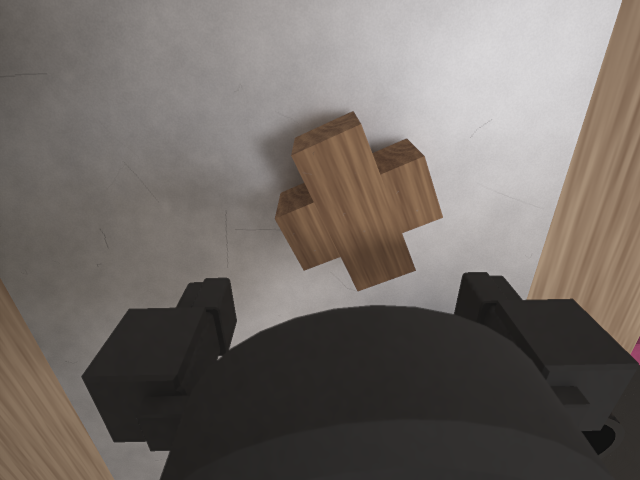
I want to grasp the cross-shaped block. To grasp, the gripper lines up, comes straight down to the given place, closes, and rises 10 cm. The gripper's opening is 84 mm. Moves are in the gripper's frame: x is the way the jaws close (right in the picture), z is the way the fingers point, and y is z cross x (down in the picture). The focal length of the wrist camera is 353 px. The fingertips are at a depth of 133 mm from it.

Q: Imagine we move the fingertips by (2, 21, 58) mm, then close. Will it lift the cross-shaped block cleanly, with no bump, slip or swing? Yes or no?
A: Yes
